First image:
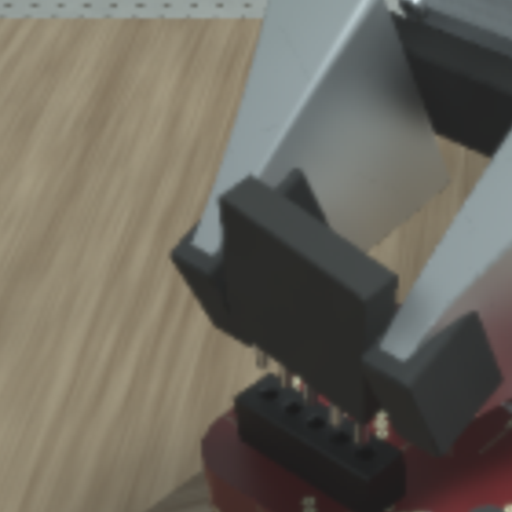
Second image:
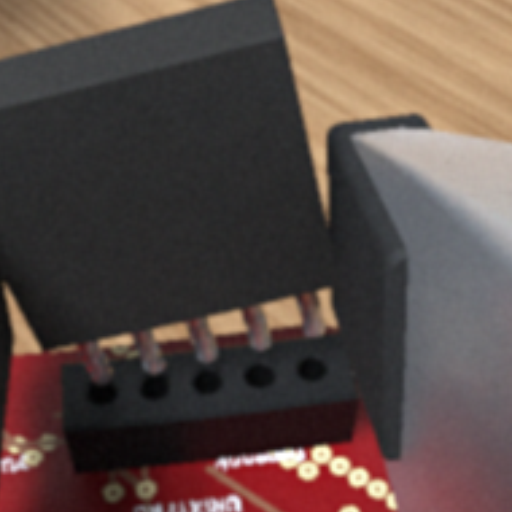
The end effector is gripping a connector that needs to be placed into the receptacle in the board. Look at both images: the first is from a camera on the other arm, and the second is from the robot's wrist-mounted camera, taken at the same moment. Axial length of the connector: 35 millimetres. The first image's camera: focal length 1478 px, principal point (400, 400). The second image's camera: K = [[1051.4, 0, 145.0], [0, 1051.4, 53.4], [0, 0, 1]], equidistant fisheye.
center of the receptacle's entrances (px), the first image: (316, 422)
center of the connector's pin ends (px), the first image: (311, 400)
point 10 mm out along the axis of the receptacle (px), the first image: (310, 371)
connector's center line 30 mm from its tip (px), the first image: (306, 261)
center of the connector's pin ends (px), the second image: (208, 353)
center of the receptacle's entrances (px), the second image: (207, 380)
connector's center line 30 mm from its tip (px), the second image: (117, 110)
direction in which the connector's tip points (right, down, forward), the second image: [0.26, 0.79, 0.56]
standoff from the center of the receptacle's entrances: 4.3 mm
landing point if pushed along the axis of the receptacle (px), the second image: (209, 377)
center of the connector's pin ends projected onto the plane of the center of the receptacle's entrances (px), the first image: (313, 422)
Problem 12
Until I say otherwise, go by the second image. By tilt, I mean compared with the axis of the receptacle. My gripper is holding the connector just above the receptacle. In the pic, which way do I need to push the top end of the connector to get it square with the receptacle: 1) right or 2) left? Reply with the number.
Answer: 1
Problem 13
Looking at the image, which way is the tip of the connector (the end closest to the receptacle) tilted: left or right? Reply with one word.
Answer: right
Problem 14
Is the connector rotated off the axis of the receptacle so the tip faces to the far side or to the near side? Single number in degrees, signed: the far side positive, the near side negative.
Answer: -4.5
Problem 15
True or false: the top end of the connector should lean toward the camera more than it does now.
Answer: True
